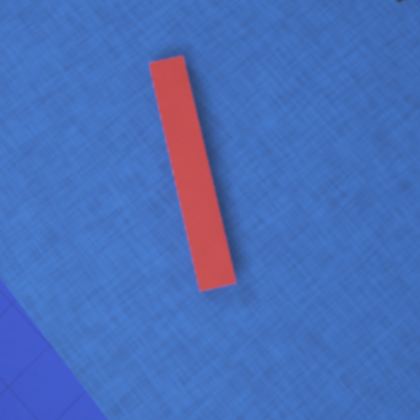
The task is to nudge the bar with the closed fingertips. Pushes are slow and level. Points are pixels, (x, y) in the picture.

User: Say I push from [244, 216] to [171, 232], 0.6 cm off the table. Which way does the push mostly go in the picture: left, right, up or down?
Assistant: left

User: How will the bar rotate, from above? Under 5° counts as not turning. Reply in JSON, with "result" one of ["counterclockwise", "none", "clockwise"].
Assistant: {"result": "clockwise"}
